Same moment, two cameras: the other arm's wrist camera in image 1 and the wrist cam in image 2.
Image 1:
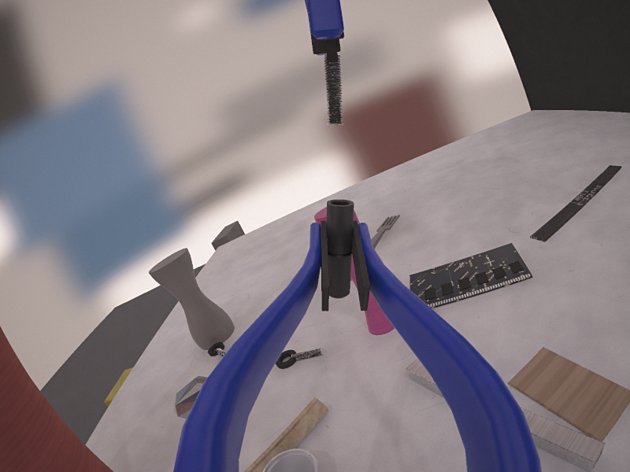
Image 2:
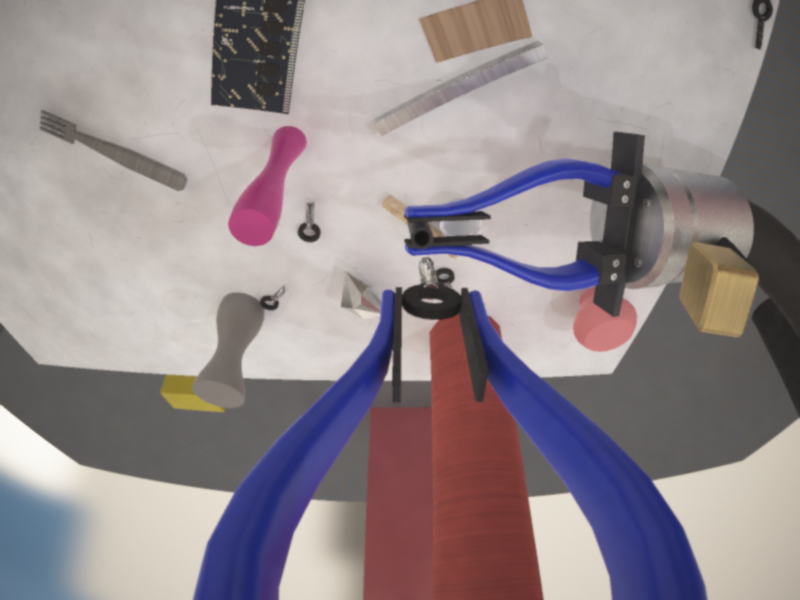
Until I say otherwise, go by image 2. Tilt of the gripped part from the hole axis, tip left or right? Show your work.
Tip at [426, 263]
30 mm back along its center line: [431, 298]
If it were straight, that would be at [434, 294]
The difference has a component of 3.6 px left
At about 3.2 px/mm, that's 3.6 / 3.2 = 1.1 mm
Its back end leans asin(1.1 / 30) = 2° that way, so its tip points right
Answer: Right
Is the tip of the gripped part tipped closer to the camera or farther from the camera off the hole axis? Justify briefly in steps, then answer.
If it were straight, the gripped part would be seen about 19° from end-on
It's seen about 22° from end-on
Its back end leans 22 - 19 = 3° farther from the camera, so its tip points closer to the camera
Answer: Closer
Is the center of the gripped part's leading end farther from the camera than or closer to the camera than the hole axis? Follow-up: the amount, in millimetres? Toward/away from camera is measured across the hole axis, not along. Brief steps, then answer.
Image 2: tip at [426, 263], hole at [422, 238]
Image 1: tip at [335, 124], hole at [340, 202]
Let g be the gap along the axis, d the offset away from image 2's camera, and s the offset to the right in image 2
s ≈ -1.3 mm
In image 2 it looks 9.6 mm out along the axis: 0.27 g + 0.96 d + 0.01 s = 9.6
In image 1 it looks 27.8 mm out along the axis: 0.97 g - 0.09 d - 0.25 s = 27.8
Solving: g = 28.5 mm, d = 2.0 mm
Answer: 2.0 mm farther
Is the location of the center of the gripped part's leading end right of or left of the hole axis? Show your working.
Tip at [426, 263], hole at [422, 238]
Gap along the axis ≈ 28.7 mm
Pushed straight in, it lands at [420, 243]
Its miss has a component of 2.9 px left
Scale that way ≈ 2.27 px/mm
Offset = 2.9 / 2.27 = 1.3 mm
Answer: Left
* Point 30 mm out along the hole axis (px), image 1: [341, 121]
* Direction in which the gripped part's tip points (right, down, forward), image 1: [0.05, 0.94, 0.35]
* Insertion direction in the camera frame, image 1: [0.00, 0.93, 0.37]
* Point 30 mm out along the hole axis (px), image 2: [428, 259]
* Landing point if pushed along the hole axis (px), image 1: [334, 202]
